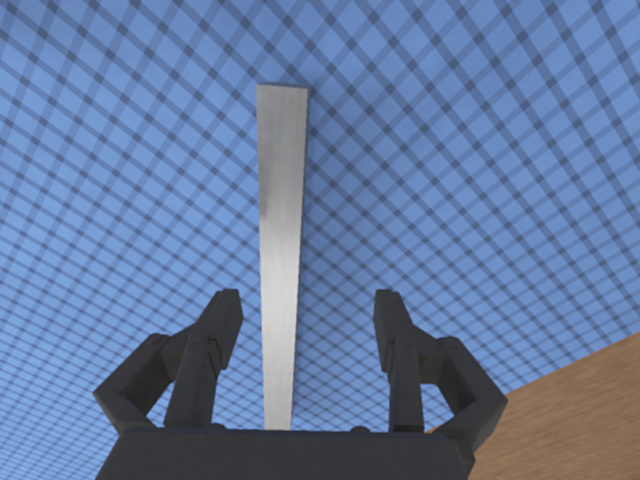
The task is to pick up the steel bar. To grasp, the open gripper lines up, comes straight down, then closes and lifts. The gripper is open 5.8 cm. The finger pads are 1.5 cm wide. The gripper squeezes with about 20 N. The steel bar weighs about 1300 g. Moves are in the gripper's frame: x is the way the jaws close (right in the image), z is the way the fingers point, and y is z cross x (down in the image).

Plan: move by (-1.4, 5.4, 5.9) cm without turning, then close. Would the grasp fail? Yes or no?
No

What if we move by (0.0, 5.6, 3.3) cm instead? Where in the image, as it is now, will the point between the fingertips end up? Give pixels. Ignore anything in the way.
(314, 336)

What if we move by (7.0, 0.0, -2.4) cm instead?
(497, 351)

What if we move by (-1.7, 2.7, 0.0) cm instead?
(274, 346)

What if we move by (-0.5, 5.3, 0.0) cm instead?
(302, 380)

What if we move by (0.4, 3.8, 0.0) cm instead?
(318, 362)

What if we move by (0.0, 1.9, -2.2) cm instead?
(305, 376)

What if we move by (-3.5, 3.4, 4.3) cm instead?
(257, 299)

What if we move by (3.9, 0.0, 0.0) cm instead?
(397, 305)
